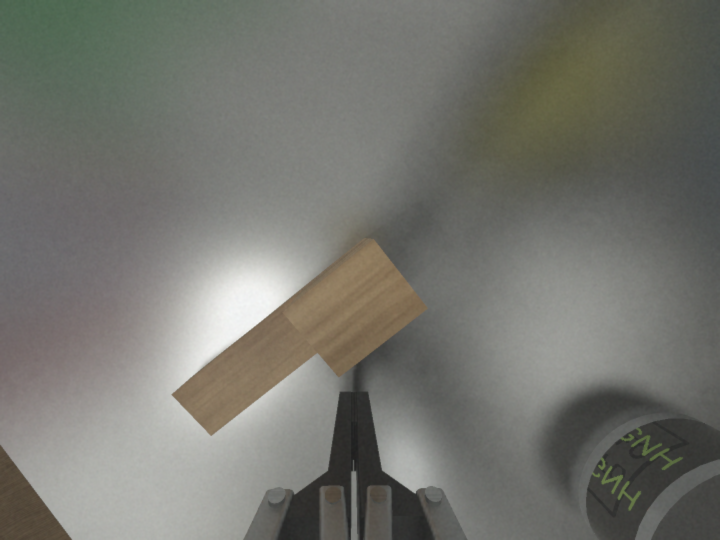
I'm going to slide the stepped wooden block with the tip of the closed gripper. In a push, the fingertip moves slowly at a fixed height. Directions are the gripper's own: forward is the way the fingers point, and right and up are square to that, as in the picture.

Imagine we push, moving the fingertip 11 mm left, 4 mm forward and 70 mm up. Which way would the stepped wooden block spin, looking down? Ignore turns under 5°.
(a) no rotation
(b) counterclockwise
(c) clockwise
b
